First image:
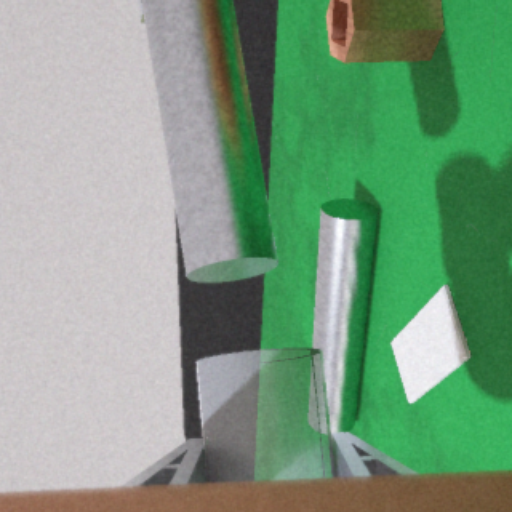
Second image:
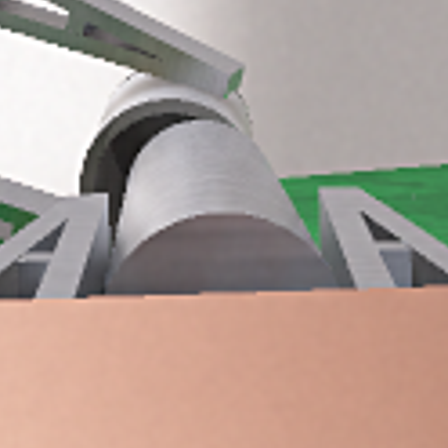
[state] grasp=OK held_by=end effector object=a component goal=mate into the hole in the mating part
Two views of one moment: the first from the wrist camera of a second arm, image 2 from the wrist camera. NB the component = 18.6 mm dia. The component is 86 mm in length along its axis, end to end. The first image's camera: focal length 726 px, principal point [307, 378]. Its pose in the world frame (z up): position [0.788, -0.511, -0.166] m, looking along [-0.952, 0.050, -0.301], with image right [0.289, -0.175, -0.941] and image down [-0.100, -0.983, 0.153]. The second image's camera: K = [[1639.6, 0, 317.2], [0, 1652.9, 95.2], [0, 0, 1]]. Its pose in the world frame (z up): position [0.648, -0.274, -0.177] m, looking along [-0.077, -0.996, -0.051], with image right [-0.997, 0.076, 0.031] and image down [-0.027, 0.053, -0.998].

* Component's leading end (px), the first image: [232, 270]
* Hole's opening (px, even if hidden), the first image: [259, 357]
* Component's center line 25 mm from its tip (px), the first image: [212, 151]
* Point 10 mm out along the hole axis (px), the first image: [255, 306]
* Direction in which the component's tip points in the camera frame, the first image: [0.17, 0.98, -0.07]
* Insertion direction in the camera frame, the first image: [0.10, 0.99, -0.07]
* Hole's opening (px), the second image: [170, 188]
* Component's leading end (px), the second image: [201, 194]
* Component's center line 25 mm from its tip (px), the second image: [205, 222]
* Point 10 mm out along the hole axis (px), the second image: [168, 203]
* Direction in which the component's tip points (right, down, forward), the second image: [-0.09, -0.06, 0.99]
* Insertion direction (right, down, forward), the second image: [-0.07, -0.13, 0.99]
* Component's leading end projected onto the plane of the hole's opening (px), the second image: [201, 168]
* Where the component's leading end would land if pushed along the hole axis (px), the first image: [241, 360]

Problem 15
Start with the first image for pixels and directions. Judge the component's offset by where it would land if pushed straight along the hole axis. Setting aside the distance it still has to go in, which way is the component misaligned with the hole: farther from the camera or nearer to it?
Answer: Farther

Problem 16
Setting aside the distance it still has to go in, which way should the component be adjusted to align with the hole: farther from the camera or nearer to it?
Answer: Nearer

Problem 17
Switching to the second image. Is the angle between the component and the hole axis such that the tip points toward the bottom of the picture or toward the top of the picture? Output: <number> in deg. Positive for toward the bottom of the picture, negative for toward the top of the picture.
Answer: 4

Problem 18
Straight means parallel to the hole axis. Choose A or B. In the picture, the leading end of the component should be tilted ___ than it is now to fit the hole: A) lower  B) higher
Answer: B
